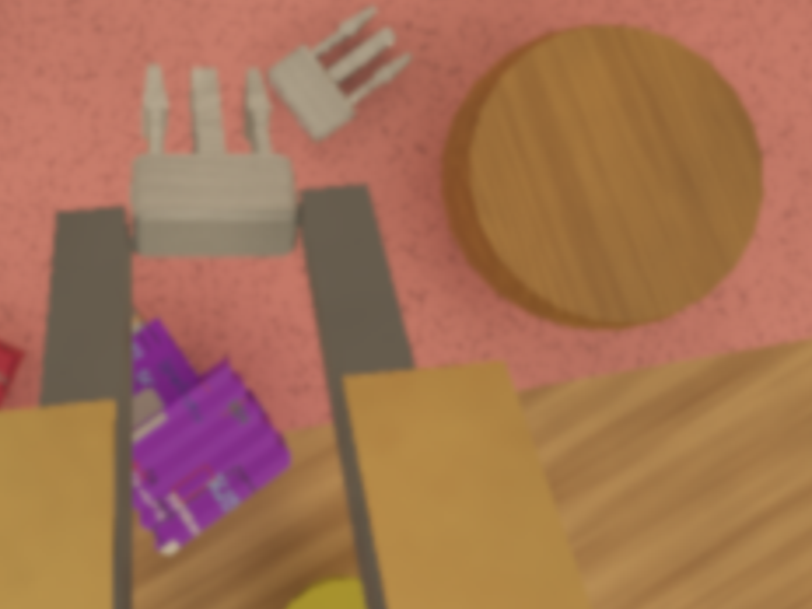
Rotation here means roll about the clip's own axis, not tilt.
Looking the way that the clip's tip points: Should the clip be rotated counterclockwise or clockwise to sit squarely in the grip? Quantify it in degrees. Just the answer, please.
Counterclockwise, 8°
